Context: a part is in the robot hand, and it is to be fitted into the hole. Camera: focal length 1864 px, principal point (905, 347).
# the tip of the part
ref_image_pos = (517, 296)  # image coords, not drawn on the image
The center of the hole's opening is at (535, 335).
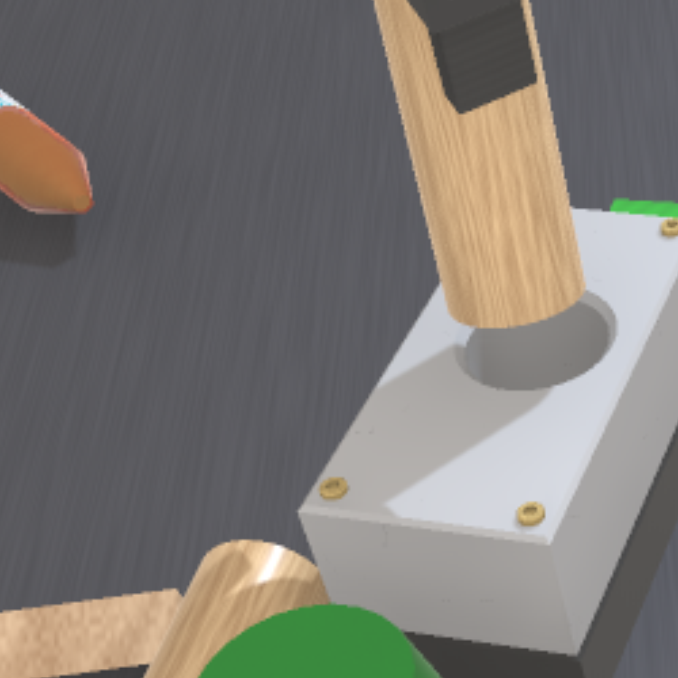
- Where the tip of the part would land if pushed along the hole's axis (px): (528, 343)
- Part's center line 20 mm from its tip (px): (497, 207)
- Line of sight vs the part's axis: 65°
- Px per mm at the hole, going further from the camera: 3.0
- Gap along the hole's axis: 13.1 mm
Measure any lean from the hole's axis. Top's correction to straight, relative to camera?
13° toward the camera.
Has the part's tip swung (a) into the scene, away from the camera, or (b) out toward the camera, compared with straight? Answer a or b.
b
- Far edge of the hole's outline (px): (525, 292)
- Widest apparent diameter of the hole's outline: 146 px
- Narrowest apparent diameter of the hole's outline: 91 px
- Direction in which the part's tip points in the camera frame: [0.10, 0.88, 0.47]
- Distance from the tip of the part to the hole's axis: 2.8 mm
